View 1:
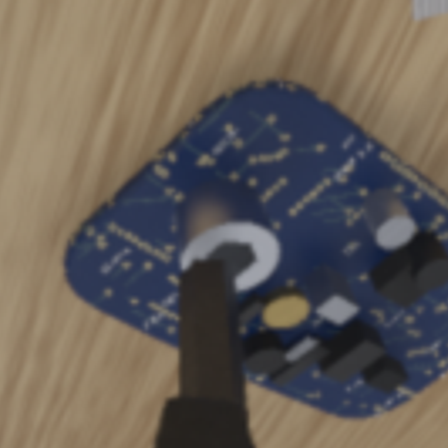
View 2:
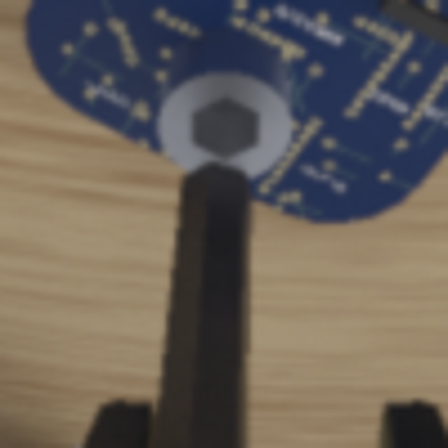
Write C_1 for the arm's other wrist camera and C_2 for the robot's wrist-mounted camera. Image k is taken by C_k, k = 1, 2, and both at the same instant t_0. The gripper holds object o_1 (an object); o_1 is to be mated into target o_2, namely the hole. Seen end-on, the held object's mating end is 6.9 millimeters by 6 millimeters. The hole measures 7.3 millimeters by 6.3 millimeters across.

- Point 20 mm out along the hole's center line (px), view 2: x=221, y=264
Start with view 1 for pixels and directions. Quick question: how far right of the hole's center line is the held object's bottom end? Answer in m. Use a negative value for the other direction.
-0.003
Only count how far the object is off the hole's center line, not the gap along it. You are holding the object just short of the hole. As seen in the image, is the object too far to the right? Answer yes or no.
No
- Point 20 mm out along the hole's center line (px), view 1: x=261, y=380
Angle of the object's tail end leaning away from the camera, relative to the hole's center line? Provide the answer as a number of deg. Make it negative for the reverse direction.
-4
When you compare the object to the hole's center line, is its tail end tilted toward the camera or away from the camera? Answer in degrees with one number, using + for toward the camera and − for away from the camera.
4
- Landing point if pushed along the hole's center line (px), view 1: x=202, y=254
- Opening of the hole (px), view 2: x=225, y=129
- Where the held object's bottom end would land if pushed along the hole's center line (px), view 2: x=218, y=161
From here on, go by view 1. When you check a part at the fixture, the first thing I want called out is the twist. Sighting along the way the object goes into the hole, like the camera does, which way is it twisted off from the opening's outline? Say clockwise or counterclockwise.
counterclockwise
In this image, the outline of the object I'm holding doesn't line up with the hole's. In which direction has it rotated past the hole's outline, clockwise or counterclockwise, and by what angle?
Counterclockwise, 11°.
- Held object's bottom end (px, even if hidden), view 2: x=217, y=183
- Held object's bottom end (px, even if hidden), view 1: x=207, y=274
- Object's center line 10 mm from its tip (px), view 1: x=209, y=332
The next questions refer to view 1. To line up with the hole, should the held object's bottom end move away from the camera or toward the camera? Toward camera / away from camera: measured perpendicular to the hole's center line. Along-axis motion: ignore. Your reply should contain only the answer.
Away
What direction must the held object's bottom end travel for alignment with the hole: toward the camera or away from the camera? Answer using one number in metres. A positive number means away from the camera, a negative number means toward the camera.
0.002
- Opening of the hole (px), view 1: x=230, y=259
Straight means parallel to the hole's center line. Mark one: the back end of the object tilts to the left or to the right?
left
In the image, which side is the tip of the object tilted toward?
Right
